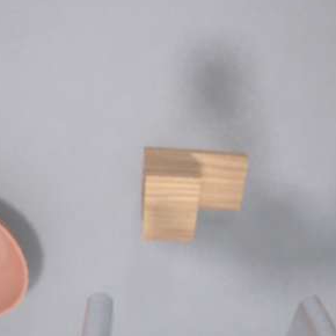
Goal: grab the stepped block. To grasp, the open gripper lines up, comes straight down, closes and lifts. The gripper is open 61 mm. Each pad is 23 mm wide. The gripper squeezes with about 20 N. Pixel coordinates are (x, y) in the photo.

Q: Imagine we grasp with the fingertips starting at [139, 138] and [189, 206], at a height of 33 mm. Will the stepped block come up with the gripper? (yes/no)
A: no
